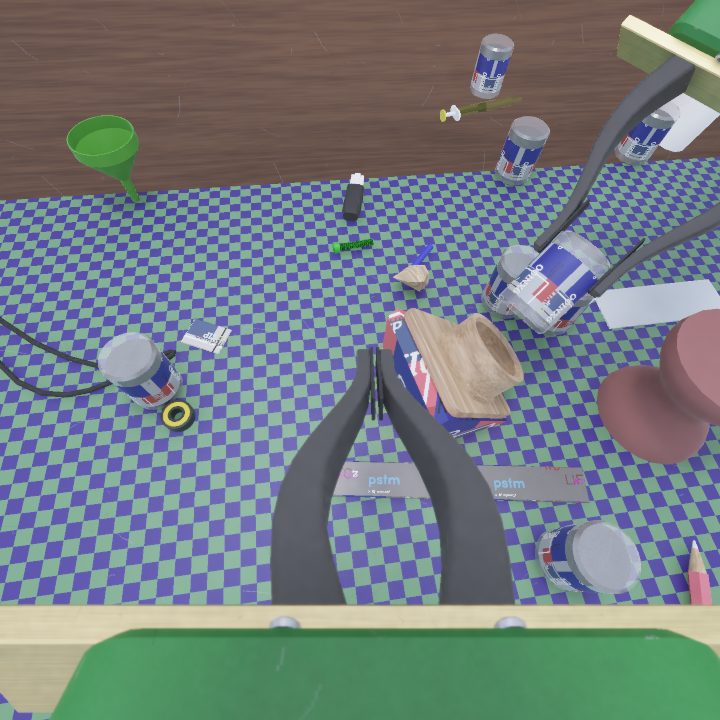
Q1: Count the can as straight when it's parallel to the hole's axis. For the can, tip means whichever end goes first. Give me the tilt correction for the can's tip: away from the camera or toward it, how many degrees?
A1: Away from the camera, 12°

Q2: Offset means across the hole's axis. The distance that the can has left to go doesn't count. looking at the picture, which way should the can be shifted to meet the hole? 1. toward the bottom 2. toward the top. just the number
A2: 1

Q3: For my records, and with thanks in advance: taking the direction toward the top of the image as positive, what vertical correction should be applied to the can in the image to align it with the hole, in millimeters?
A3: -9 mm

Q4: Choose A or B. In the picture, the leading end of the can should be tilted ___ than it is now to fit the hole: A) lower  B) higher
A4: B

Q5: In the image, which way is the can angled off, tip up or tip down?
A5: Tip down
